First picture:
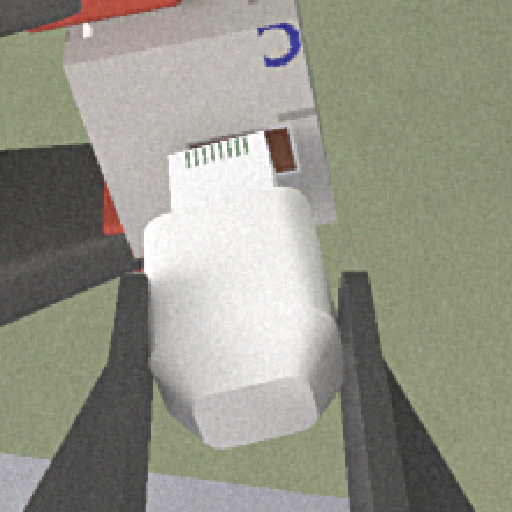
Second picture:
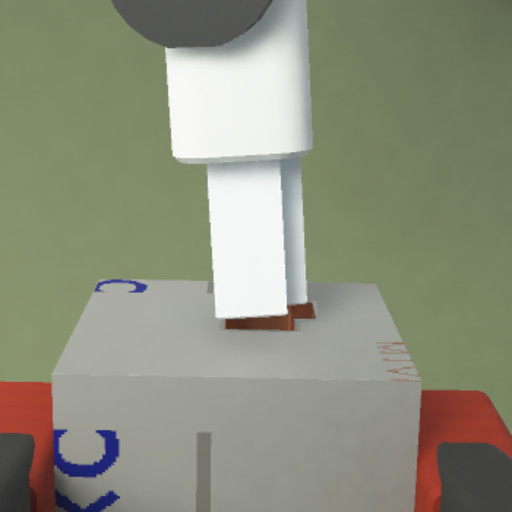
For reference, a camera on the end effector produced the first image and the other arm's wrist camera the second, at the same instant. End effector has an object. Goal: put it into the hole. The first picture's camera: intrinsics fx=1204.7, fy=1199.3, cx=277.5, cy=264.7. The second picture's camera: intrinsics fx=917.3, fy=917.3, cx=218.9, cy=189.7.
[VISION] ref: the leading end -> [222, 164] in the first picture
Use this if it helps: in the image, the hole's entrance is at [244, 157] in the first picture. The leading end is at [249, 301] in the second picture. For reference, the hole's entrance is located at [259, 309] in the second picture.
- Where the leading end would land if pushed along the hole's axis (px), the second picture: [248, 318]
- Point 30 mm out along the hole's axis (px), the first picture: [261, 339]
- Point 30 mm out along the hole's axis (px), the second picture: [265, 10]

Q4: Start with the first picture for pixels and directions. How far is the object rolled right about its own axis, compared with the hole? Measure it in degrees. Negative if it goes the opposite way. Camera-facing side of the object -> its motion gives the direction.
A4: -2

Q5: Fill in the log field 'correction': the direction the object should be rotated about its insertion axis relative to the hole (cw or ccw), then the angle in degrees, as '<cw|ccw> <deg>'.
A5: cw 2

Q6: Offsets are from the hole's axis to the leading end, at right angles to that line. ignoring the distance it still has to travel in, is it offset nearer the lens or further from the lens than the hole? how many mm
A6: nearer the lens, 0.7 mm
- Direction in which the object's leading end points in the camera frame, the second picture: [0.06, 0.99, 0.15]

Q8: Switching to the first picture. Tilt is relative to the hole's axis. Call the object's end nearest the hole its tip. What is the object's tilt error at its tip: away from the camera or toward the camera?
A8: The tip is off by 4° away from the camera.

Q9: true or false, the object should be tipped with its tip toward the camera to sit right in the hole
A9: true
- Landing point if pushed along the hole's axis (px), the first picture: [221, 154]
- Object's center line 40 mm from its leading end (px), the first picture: [255, 405]

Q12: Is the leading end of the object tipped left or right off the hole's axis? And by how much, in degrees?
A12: Left, 2°
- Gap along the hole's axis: 0.0018 m

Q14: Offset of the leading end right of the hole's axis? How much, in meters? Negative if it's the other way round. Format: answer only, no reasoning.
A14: -0.0027

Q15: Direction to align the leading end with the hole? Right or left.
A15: Right
